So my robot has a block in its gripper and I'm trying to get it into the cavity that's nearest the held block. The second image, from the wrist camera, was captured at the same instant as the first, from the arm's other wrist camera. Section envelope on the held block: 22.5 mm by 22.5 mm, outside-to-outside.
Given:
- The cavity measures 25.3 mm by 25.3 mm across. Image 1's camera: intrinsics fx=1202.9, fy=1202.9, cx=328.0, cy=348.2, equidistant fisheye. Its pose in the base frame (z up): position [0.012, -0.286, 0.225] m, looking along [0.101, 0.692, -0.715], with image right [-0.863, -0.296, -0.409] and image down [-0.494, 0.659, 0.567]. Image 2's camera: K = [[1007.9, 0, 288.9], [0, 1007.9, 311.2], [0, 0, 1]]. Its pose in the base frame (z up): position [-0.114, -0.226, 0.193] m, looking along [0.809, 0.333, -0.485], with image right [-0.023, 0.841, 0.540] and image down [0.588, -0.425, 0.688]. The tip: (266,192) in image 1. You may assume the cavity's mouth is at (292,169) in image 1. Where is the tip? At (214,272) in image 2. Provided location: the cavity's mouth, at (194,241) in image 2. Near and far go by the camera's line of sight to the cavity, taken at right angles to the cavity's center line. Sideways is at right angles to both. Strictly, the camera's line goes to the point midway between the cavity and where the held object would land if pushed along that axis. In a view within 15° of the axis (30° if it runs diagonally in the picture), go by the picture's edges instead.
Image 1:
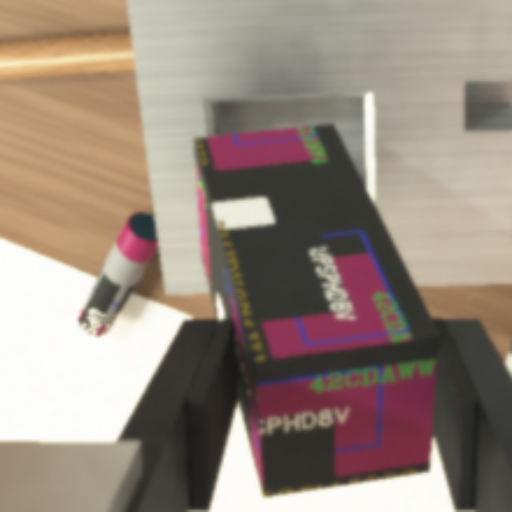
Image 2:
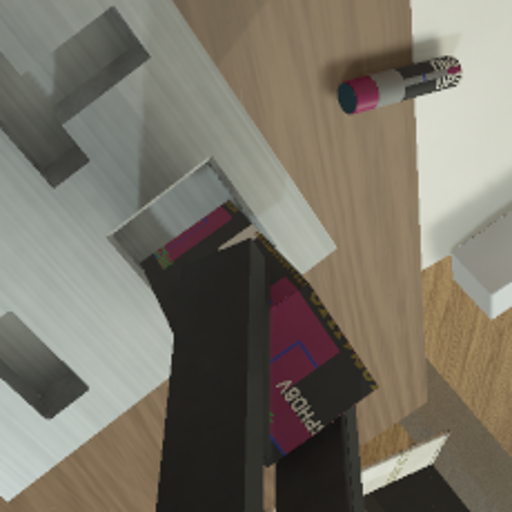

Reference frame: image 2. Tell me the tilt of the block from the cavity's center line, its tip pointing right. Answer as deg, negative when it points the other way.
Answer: 0
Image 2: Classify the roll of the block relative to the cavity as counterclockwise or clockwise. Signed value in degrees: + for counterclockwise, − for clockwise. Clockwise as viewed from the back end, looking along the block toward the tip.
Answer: -2
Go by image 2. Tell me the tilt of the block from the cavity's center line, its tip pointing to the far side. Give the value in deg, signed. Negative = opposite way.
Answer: 12
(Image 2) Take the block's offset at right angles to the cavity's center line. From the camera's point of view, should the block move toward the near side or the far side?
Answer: Toward the near side.
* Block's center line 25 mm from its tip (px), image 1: (295,274)
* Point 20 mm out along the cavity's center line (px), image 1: (288,231)
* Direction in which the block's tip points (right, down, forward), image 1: [-0.22, -0.59, 0.78]
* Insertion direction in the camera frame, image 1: [0.00, -0.61, 0.79]
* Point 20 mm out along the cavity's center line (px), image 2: (224,283)
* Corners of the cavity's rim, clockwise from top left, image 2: (112,237), (209,162), (270,245), (179,315)
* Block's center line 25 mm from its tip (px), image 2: (240,310)
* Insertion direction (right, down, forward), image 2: [-0.38, -0.47, 0.80]
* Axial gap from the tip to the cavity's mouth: 8.5 mm
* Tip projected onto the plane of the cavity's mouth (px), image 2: (202,255)
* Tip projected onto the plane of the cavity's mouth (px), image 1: (268,167)
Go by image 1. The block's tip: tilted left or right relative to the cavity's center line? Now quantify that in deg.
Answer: 12° left
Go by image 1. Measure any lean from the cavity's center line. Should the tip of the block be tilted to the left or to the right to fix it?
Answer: The tip should be tilted to the right.
